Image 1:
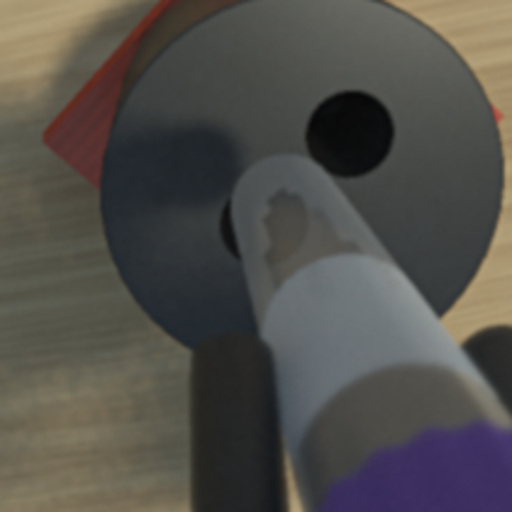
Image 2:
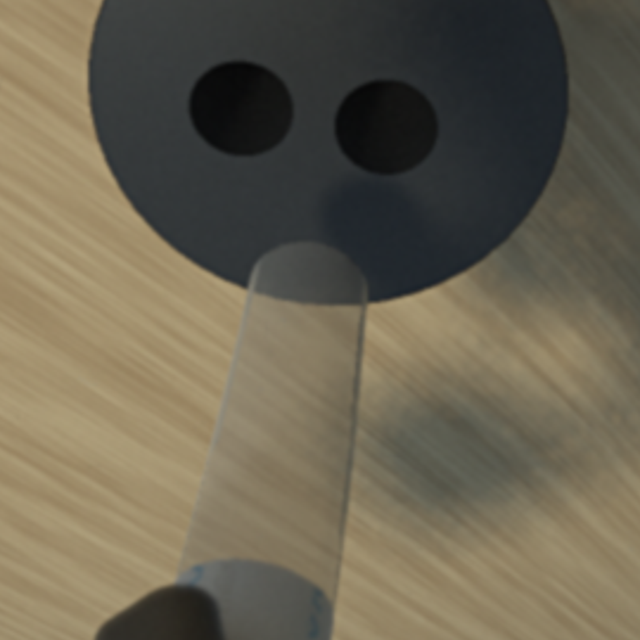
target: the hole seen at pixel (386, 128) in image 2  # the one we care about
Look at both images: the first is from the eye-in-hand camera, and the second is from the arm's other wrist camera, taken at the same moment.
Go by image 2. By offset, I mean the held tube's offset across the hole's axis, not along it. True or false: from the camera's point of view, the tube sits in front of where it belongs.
False

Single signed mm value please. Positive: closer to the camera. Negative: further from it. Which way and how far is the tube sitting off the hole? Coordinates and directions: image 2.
-7.9

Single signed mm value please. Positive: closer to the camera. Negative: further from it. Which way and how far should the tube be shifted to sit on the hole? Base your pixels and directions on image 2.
7.9

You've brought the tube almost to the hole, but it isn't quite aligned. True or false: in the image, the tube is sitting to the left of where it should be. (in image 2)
True

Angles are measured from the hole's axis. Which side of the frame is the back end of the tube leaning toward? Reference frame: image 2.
Left

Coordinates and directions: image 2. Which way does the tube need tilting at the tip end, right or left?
Left

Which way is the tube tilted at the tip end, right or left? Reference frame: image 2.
Right

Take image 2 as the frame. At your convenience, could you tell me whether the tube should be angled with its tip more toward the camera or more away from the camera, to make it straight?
Away

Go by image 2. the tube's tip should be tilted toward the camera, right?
no
